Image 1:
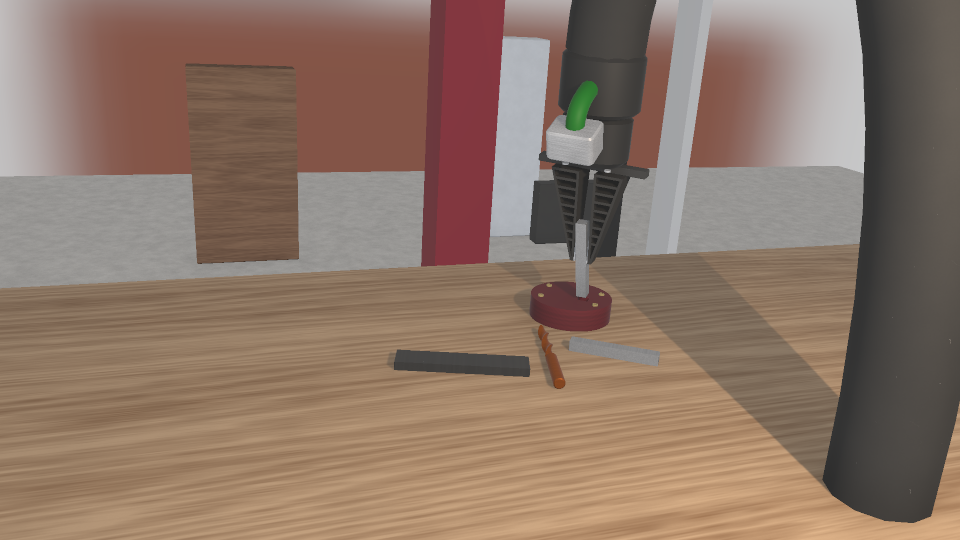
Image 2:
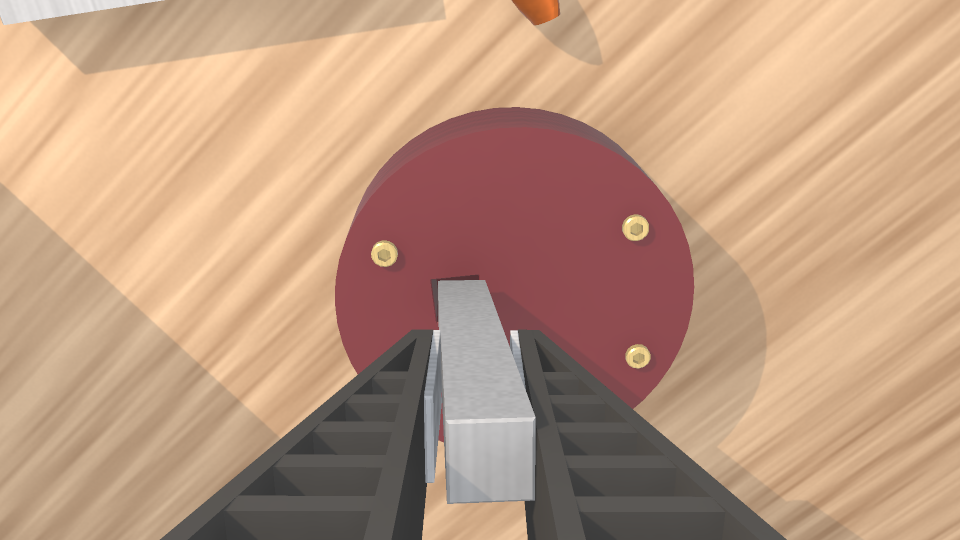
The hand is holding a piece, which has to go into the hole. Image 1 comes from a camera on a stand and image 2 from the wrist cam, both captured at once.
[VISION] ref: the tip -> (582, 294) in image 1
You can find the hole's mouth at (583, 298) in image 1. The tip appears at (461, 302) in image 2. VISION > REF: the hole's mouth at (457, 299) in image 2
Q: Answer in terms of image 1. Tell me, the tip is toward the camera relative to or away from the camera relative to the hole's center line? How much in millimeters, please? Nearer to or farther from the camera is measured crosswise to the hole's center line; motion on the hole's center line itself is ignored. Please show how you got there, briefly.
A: Image 1: tip at (582, 294), hole at (583, 298)
Image 2: tip at (461, 302), hole at (457, 299)
Let g be the gap along the axis, d the offset away from image 1's camera, and s the offset to the right in image 1
s ≈ -1.0 mm
In image 1 it looks 3.3 mm out along the axis: 0.94 g + 0.35 d = 3.3
In image 2 it looks 0.7 mm out along the axis: 0.42 g + 0.87 d + 0.25 s = 0.7
Solving: g = 3.8 mm, d = -0.7 mm
Answer: toward, 0.7 mm
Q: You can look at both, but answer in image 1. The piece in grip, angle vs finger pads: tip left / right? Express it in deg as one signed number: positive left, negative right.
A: -3
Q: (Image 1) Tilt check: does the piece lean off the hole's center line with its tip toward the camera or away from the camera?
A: away
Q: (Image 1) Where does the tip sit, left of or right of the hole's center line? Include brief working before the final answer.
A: Tip at (582, 294), hole at (583, 298)
Gap along the axis ≈ 3.8 mm
Pushed straight in, it lands at (582, 298)
Its miss has a component of 1.2 px left
Scale that way ≈ 1.19 px/mm
Offset = 1.2 / 1.19 = 1.0 mm
Answer: left
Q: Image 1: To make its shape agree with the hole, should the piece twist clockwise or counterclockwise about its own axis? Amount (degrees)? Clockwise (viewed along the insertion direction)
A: counterclockwise, 6 deg
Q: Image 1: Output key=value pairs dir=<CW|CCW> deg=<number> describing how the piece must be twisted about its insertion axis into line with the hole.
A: dir=CCW deg=6
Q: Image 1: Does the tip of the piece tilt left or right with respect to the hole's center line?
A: right
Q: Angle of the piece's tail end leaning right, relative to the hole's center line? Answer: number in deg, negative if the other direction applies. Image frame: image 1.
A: -5
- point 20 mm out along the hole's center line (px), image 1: (585, 276)
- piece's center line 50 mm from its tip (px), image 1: (582, 242)
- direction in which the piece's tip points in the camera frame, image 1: [0.06, 0.87, 0.49]
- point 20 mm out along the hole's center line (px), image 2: (458, 349)
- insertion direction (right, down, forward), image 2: [-0.03, -0.39, 0.92]
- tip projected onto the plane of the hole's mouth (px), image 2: (461, 294)
